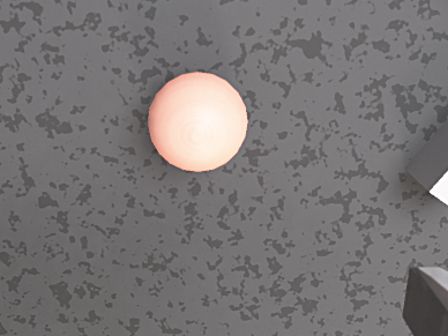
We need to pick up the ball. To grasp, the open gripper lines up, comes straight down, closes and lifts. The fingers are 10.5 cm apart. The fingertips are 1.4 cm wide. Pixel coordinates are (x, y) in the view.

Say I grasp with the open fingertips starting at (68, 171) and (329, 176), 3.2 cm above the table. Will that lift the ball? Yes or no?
No
